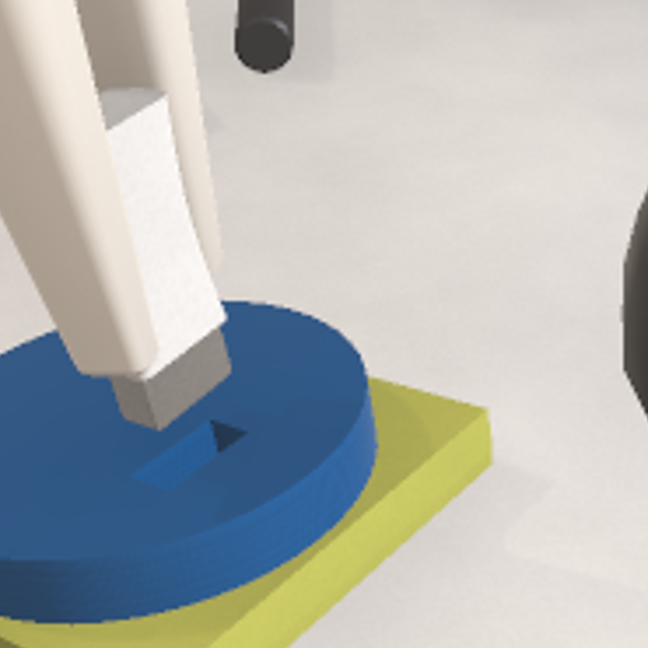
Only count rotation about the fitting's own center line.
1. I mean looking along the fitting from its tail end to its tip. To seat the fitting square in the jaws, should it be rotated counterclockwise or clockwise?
counterclockwise
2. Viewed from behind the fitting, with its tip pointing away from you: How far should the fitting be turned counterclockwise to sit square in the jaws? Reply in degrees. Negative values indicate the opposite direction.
21
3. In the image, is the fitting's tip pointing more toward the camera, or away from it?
away
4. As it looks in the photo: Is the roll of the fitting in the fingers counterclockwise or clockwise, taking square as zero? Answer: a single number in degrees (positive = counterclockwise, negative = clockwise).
-21
